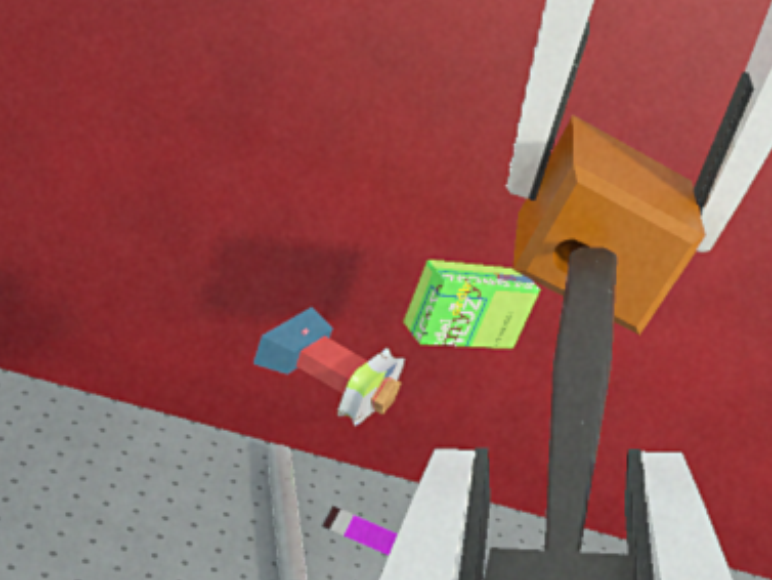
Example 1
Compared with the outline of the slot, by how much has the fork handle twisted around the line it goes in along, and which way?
Anticlockwise, 29°.

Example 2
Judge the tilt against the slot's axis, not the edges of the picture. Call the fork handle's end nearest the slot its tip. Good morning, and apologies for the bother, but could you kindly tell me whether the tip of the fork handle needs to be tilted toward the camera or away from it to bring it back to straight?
Toward

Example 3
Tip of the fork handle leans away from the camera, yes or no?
Yes

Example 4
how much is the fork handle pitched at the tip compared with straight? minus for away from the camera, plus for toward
-3°

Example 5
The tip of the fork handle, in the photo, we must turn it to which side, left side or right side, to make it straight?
left

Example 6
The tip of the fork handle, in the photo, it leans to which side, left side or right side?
right

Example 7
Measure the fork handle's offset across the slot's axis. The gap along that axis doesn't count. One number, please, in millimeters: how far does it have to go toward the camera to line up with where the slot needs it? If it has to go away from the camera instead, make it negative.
-4.5 mm

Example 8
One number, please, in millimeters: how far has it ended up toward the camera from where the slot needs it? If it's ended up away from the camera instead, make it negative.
+4.5 mm

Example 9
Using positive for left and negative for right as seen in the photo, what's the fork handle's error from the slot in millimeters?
-2.2 mm

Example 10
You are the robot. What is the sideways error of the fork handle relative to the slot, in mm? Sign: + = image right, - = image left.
+2.2 mm

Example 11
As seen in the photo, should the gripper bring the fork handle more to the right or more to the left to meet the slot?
It should bring it more to the left.
